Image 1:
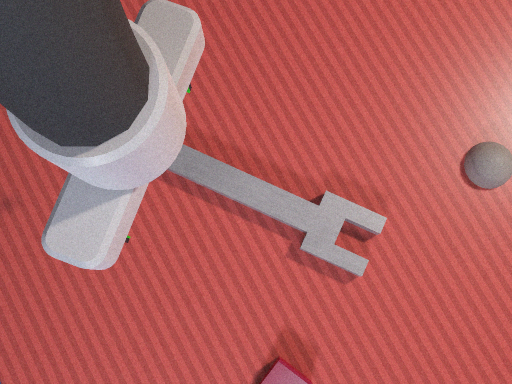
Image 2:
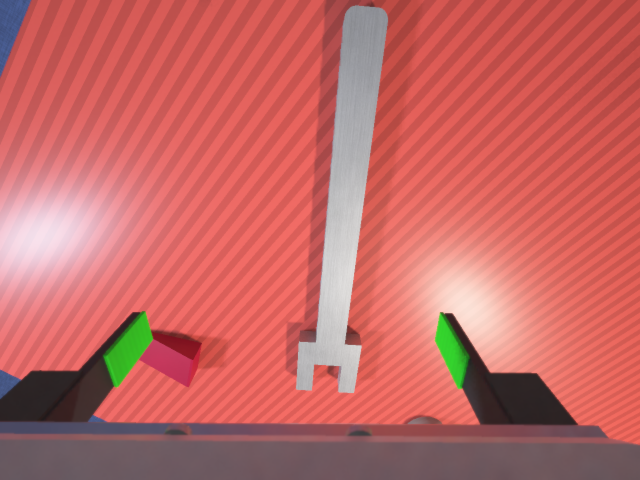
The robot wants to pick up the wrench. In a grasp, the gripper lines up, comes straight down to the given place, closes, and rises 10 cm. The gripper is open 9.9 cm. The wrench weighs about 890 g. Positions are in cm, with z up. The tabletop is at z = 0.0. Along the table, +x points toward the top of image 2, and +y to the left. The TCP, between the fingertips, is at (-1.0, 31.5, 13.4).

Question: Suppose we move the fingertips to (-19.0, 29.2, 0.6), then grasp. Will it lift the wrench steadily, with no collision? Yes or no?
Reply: No

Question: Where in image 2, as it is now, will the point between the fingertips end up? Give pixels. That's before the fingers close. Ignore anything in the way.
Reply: (334, 392)

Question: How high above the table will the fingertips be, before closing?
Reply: 0.6 cm

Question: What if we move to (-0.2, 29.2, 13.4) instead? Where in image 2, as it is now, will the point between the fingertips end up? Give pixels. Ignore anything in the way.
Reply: (358, 305)

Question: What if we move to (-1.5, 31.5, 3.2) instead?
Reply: (306, 231)
